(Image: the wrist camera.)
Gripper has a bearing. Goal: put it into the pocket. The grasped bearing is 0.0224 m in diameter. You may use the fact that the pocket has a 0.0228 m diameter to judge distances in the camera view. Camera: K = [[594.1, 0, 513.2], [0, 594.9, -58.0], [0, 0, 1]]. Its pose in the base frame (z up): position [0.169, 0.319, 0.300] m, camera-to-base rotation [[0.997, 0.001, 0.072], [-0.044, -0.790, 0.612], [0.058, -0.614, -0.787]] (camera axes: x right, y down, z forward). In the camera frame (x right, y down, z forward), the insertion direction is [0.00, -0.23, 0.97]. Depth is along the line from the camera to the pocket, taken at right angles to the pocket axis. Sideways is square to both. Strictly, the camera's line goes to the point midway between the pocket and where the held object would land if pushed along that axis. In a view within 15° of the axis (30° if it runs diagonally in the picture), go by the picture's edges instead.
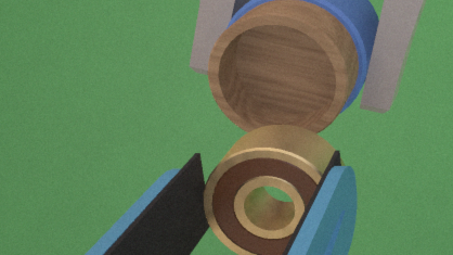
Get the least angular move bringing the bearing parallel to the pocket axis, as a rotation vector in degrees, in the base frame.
[0, 0, 0]
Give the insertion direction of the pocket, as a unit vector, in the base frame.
[0.07, 0.78, -0.62]
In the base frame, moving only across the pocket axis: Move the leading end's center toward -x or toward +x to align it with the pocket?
-x
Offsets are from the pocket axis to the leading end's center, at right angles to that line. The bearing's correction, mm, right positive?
-12.1 mm
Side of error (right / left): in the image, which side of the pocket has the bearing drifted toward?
Right
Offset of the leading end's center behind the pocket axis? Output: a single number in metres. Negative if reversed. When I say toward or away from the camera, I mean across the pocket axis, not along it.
0.0075
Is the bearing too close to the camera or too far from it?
Too far
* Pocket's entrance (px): (277, 79)
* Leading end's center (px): (286, 181)
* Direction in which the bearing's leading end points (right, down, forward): [0.01, -0.23, 0.97]
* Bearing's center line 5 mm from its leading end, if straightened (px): (275, 199)
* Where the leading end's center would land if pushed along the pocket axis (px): (310, 140)
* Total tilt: 0°
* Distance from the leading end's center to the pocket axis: 0.0142 m
